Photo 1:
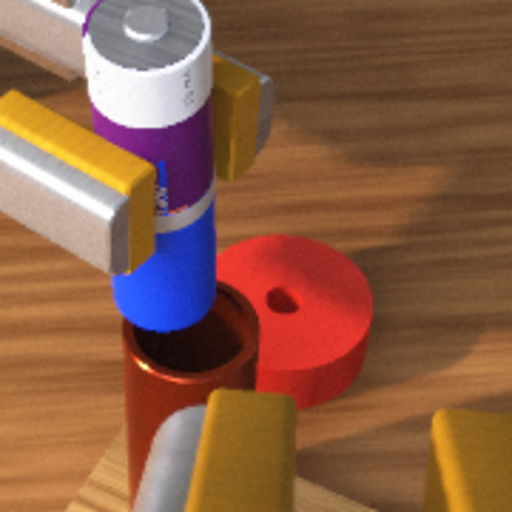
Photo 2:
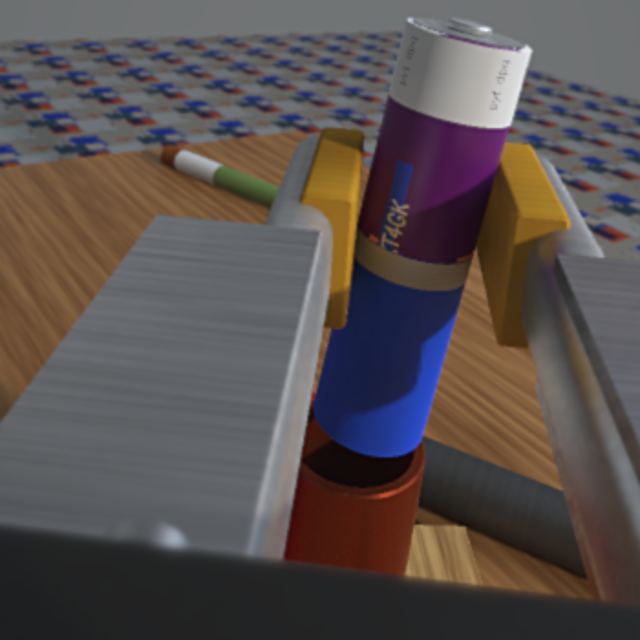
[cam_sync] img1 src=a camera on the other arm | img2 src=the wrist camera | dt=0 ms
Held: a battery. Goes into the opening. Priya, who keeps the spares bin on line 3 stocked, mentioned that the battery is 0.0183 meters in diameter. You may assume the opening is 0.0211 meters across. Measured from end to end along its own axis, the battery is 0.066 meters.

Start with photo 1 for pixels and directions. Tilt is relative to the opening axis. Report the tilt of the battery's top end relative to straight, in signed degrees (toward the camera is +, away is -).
+6°

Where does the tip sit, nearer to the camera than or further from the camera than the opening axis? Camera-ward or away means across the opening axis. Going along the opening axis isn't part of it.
Further

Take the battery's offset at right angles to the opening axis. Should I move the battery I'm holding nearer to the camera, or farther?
I should move it nearer.
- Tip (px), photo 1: (165, 289)
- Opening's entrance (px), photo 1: (191, 326)
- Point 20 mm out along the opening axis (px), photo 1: (192, 252)
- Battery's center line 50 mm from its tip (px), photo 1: (151, 98)
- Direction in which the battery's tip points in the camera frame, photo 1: [0.04, 0.56, 0.83]
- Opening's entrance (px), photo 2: (353, 441)
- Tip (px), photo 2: (367, 418)
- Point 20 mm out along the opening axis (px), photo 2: (367, 338)
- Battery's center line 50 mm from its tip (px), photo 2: (442, 130)
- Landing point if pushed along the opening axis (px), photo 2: (361, 462)
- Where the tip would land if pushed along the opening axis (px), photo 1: (165, 319)

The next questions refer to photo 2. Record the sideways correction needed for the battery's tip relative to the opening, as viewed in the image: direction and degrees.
Right, 6°

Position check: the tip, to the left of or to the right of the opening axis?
Right
